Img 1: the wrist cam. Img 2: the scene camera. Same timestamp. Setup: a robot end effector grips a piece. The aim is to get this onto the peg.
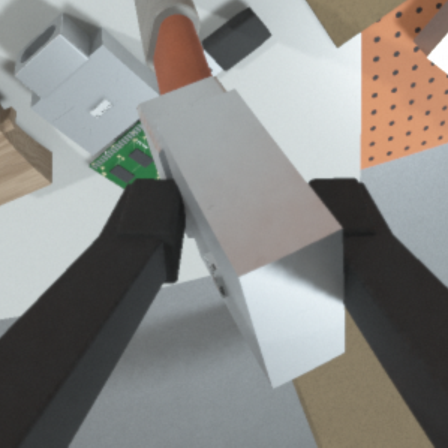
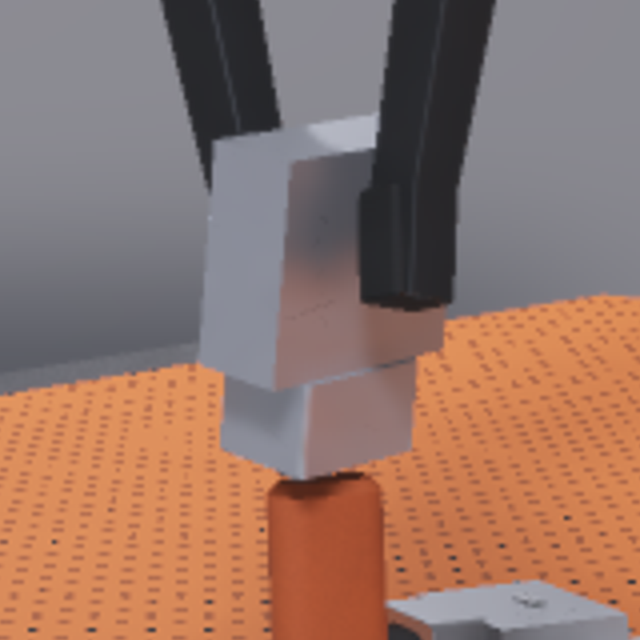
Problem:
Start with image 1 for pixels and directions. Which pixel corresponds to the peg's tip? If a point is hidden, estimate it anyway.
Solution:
(197, 126)
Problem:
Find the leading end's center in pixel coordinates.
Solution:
(189, 137)
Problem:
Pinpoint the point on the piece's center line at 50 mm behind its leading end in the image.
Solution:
(289, 303)
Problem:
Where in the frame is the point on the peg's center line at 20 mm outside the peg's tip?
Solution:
(214, 183)
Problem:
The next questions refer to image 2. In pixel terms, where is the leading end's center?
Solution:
(315, 449)
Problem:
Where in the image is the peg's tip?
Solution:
(323, 478)
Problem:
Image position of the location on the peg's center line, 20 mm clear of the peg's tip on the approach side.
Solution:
(319, 359)
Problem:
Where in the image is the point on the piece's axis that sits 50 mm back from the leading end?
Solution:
(337, 163)
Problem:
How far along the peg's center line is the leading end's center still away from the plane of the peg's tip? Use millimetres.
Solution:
4.4 mm
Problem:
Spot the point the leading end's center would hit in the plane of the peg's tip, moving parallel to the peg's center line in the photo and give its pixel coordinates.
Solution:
(316, 475)
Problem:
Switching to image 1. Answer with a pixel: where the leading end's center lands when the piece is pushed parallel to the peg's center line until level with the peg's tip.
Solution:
(186, 125)
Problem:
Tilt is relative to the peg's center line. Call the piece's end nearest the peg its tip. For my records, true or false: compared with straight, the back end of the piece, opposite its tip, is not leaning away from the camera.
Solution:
False
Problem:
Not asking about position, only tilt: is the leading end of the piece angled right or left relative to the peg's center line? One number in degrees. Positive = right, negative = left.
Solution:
-10
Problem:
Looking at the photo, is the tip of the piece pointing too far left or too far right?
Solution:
It's pointing too far left.
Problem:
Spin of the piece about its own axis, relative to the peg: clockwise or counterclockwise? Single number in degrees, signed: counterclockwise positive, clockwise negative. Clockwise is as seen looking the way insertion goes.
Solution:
23
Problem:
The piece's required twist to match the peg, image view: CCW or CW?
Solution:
CW
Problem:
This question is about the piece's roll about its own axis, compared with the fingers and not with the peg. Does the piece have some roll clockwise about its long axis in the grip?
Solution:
No
